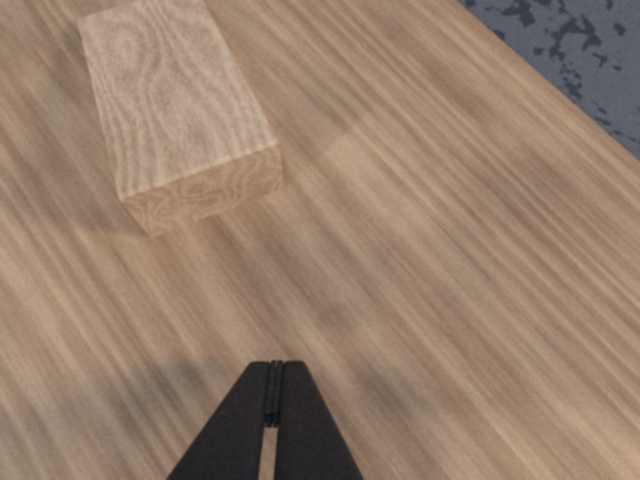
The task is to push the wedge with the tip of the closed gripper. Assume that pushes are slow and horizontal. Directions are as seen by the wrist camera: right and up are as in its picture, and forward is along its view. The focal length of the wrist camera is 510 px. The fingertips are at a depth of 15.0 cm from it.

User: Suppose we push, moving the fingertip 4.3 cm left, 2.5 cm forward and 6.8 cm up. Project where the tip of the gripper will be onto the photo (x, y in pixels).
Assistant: (156, 152)

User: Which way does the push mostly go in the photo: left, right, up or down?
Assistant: up

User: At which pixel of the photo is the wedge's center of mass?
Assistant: (179, 113)

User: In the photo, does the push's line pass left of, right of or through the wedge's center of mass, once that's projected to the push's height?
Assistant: Left of it

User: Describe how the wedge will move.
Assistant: It slides, and turns clockwise by about 15° (seen from above).

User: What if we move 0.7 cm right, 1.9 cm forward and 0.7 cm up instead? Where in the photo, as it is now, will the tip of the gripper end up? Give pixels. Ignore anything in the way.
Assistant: (302, 330)

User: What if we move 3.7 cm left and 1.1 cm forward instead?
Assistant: (161, 358)

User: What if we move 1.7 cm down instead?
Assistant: (277, 426)

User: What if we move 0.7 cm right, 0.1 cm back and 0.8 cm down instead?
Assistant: (299, 396)

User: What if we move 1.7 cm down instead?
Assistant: (277, 425)
